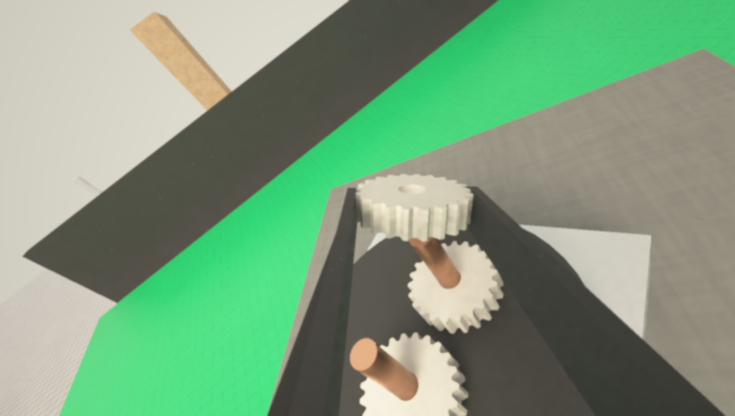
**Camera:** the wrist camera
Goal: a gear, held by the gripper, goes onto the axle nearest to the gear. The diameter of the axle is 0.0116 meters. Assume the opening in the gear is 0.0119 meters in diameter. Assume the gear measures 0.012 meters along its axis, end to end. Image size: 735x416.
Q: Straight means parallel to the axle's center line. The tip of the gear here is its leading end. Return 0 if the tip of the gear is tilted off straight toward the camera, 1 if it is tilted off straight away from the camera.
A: 0
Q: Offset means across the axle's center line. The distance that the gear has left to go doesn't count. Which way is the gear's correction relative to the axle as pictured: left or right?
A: Left
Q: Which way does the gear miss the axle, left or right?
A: right
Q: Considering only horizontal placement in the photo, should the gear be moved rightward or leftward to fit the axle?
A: It should be moved leftward.
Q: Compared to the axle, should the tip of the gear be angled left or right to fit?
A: Right.
